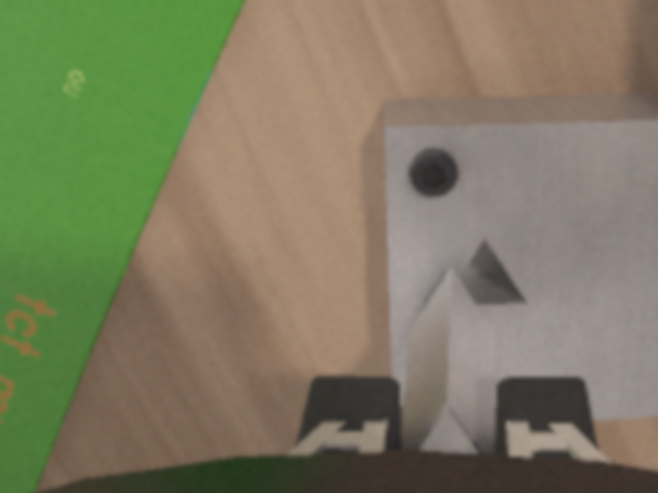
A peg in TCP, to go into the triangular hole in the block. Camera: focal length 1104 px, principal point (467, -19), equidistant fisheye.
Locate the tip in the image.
(451, 308)
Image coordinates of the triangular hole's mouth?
(484, 282)
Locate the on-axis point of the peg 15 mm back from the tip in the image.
(449, 374)
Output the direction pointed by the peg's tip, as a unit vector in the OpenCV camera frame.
[0.00, -0.20, 0.98]
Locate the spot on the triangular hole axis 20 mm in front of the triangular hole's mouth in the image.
(498, 372)
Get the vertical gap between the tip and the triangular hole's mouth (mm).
2.2
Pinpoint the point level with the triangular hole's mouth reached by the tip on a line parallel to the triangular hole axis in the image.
(450, 300)
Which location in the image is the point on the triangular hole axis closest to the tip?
(485, 291)
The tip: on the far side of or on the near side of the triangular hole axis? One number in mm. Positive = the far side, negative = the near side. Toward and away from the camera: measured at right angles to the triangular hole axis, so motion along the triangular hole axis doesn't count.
+1.8
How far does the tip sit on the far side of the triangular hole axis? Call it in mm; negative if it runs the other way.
+1.8
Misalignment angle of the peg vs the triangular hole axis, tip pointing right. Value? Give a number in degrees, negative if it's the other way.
+3
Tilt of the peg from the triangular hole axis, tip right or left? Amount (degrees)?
3 degrees right
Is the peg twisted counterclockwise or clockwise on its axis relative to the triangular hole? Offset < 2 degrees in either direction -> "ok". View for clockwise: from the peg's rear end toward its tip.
ok
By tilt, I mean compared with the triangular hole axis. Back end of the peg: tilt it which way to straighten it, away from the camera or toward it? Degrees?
Away from the camera, 2°
